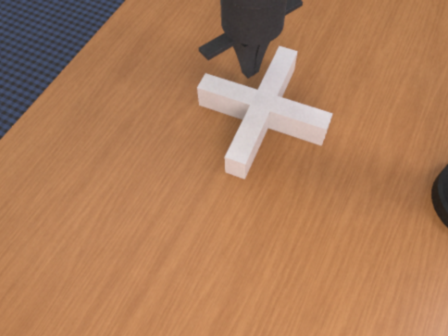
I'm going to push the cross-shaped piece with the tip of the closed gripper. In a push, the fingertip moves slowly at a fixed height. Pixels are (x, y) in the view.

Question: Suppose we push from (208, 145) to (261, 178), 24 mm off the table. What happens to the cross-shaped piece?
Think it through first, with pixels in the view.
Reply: In the view, it goes mostly right.
The center of mass is at (262, 109). Projected to the push's height, it's at (263, 104).
The push's line passes below the center of mass.
Pushing right, below the center of mass, turns it counterclockwise.
Answer: It slides, and turns counterclockwise by about 25° (seen from above).
